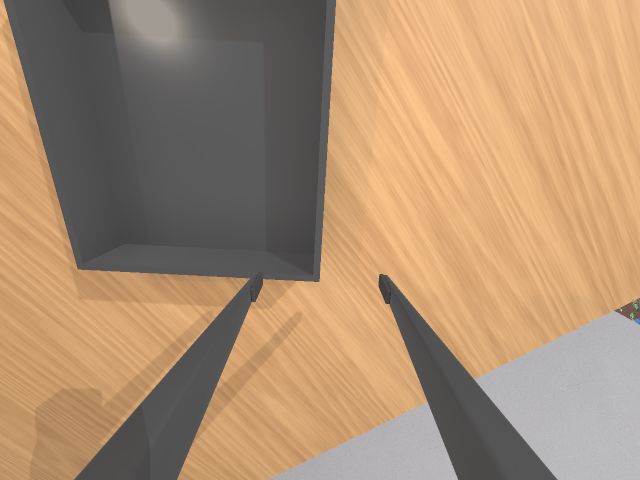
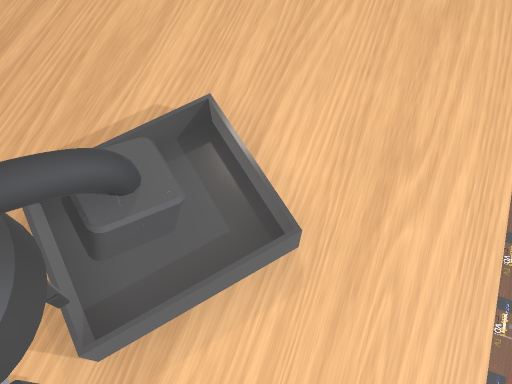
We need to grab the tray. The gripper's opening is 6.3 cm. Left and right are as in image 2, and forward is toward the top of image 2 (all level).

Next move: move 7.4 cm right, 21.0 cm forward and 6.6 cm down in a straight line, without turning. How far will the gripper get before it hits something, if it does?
About 5.2 cm
